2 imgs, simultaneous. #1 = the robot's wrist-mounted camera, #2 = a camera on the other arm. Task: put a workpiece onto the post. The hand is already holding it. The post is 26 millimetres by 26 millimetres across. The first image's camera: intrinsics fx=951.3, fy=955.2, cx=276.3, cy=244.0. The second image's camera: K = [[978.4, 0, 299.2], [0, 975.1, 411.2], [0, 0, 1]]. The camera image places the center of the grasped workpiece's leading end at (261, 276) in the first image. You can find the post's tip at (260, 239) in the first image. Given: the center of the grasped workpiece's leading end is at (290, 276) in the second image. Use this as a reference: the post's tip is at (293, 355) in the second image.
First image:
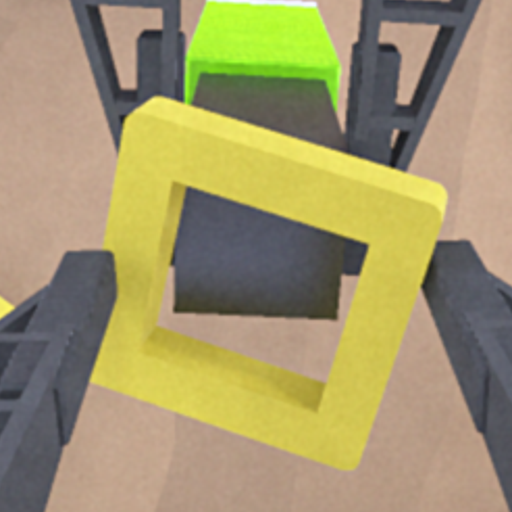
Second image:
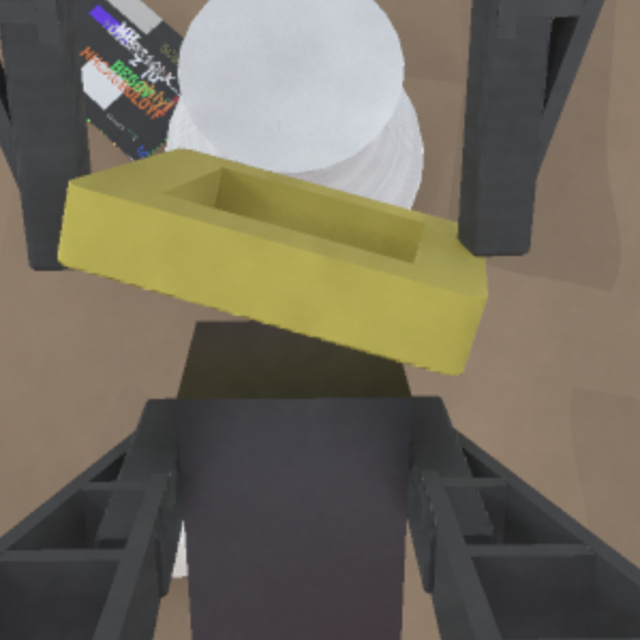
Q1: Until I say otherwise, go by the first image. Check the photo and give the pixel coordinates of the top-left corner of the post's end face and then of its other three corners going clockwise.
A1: (176, 152), (352, 162), (337, 320), (173, 312)
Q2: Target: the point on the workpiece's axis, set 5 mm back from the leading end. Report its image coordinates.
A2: (253, 290)
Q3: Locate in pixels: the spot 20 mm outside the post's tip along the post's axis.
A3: (260, 293)
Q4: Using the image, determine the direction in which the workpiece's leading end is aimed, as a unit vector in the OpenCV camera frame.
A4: [0.23, -0.38, 0.90]
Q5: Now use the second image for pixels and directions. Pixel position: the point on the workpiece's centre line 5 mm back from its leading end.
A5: (300, 236)
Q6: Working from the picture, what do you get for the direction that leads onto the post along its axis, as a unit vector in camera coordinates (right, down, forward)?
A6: [0.01, 0.91, 0.42]
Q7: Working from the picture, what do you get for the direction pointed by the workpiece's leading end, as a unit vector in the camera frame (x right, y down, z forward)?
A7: [-0.24, 0.90, 0.36]
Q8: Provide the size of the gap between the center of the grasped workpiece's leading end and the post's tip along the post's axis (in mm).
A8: 9.3
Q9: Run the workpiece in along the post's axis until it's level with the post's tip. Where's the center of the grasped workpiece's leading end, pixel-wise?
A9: (291, 349)
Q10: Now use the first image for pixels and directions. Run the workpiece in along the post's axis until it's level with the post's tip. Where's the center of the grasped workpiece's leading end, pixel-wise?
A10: (261, 251)
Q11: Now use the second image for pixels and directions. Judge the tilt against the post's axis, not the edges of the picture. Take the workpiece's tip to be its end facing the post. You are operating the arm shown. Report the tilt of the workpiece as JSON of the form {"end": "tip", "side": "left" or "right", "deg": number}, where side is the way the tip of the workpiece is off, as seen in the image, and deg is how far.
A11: {"end": "tip", "side": "left", "deg": 14}
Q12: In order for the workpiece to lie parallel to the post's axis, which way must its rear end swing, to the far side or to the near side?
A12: Near side
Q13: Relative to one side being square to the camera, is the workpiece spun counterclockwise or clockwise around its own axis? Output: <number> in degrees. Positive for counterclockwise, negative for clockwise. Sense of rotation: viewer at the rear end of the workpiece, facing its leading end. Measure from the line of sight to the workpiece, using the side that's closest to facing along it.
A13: -7
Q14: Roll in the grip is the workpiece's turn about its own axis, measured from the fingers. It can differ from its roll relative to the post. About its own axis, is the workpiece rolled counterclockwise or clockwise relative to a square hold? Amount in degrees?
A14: 15° clockwise
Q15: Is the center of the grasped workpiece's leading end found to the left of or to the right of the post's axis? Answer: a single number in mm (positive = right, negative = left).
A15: -0.3
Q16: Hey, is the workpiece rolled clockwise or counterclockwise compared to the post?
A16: Clockwise
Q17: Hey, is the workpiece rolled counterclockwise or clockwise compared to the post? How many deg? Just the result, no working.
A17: 11° clockwise
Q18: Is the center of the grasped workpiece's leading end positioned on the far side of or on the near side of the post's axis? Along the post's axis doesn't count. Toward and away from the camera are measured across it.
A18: Far side
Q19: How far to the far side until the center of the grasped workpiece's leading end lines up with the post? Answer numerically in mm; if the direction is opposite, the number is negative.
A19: -2.0
